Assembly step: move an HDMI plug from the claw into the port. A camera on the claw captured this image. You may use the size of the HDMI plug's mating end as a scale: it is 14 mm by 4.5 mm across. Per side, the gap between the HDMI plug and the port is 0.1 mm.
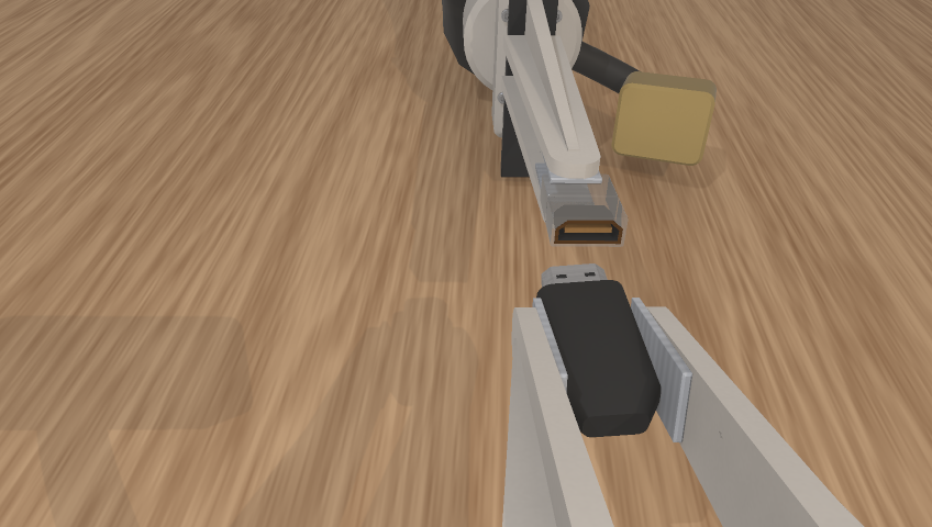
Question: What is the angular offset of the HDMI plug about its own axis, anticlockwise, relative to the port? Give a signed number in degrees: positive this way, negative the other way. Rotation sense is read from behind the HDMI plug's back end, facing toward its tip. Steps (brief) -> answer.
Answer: Across its tip, its midline runs from [541, 274] to [603, 270]
Matched to the port, that would run from [541, 272] to [603, 272]
So it's rolled about 5° anticlockwise
Answer: 5
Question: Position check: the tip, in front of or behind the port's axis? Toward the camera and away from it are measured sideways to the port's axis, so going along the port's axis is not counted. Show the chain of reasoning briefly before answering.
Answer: Tip at [572, 272], port at [588, 232]
Gap along the axis ≈ 12.0 mm
Pushed straight in, it lands at [564, 244]
Its miss has a component of 5.1 px away from the viewer
Scale that way ≈ 3.52 px/mm
Offset = 5.1 / 3.52 = 1.4 mm
Answer: Behind
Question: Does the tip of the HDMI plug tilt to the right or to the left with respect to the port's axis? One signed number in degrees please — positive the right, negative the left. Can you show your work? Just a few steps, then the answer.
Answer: Tip at [572, 272]
30 mm back along its center line: [598, 364]
If it were straight, that would be at [596, 363]
The difference has a component of 1.5 px to the right
At about 5.42 px/mm, that's 1.5 / 5.42 = 0.3 mm
Its back end leans asin(0.3 / 30) = 1° that way, so its tip points to the left
Answer: -1
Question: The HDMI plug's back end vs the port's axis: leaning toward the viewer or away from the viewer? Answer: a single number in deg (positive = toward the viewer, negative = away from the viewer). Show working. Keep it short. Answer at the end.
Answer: If it were straight, the HDMI plug would be seen about 36° from end-on
It's seen about 37° from end-on
Its back end leans 37 - 36 = 1° away from the viewer, so its tip points toward the viewer
Answer: -1
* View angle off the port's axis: 33°
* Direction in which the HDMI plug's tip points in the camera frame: [-0.03, -0.56, 0.83]
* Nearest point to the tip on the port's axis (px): [598, 259]
